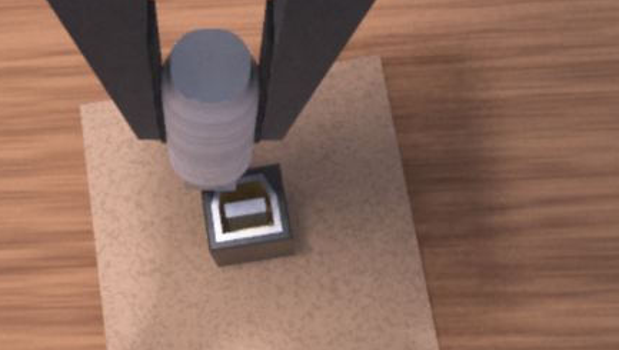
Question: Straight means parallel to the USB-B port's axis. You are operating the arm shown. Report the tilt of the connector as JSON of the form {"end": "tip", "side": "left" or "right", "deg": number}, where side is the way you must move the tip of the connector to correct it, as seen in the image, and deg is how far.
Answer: {"end": "tip", "side": "right", "deg": 6}

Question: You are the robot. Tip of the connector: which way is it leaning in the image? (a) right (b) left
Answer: b

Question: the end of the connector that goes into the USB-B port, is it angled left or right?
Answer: left

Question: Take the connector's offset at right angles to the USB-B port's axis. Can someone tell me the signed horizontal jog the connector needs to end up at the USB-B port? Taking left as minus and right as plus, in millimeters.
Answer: +5.3 mm

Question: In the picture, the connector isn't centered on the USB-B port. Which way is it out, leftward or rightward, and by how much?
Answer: Leftward, 5.3 mm

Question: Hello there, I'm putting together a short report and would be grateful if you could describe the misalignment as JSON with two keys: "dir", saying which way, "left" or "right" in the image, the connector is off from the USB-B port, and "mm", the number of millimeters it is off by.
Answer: {"dir": "left", "mm": 5.3}

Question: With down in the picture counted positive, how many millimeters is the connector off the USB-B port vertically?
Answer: -6.0 mm

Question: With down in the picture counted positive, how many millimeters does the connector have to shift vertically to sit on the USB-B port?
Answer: 6.0 mm

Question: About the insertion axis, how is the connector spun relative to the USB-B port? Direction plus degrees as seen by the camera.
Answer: CW 8°
